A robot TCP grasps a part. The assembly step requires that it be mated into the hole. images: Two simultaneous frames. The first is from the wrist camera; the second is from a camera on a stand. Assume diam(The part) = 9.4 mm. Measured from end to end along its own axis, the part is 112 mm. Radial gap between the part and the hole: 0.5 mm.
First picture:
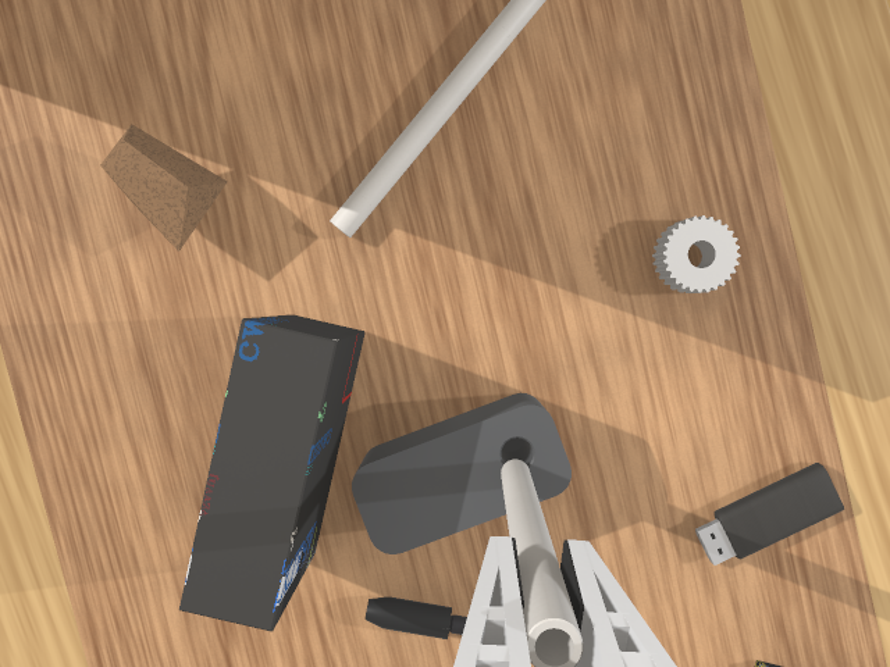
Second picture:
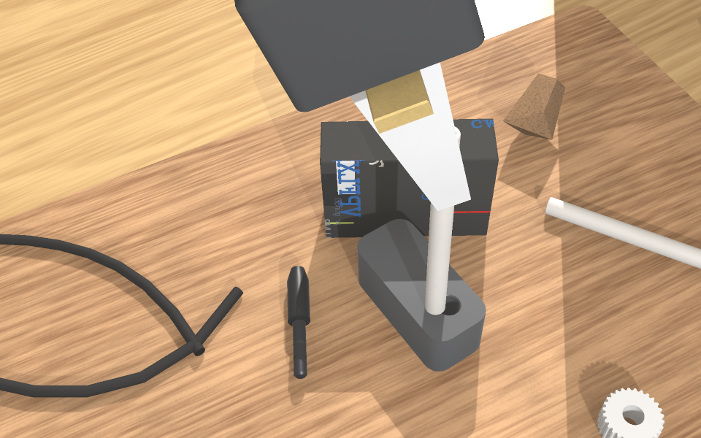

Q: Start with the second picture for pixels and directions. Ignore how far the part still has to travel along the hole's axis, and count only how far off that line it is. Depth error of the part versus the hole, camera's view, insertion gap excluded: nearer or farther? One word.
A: nearer
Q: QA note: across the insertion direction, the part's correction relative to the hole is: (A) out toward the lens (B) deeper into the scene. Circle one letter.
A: B
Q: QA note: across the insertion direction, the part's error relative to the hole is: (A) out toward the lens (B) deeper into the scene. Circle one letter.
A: A
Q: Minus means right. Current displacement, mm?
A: 6.1 mm
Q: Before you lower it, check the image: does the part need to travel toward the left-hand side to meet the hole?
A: No
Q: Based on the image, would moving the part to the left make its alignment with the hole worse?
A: Yes
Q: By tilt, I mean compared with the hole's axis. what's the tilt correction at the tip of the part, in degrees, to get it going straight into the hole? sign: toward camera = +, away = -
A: -2°
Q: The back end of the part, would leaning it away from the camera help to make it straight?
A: No
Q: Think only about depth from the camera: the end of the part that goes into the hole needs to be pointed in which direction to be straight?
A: Away from the camera
